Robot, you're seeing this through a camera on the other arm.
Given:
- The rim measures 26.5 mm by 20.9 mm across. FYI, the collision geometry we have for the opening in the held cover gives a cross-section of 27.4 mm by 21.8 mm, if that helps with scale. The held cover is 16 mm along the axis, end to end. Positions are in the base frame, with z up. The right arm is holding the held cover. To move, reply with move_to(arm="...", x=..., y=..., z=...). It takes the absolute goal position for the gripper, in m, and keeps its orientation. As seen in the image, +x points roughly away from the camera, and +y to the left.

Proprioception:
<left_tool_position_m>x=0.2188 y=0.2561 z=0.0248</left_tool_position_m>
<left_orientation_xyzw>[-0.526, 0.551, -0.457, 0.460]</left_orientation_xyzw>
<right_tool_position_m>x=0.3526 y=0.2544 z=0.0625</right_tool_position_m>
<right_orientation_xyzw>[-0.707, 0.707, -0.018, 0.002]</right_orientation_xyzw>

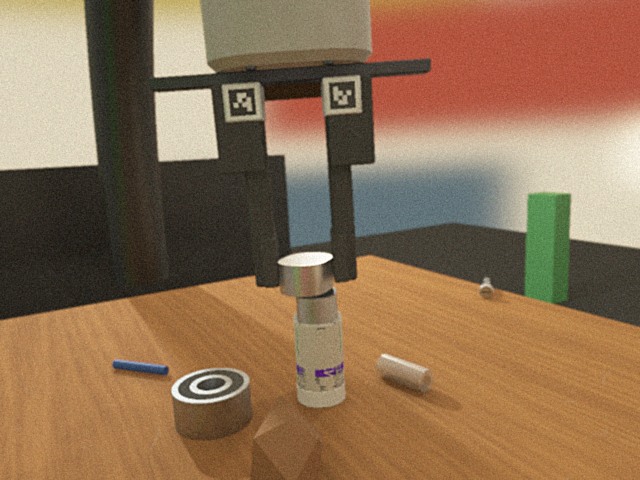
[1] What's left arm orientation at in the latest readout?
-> [-0.526, 0.551, -0.457, 0.460]
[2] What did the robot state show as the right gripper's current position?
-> x=0.3526 y=0.2544 z=0.0625
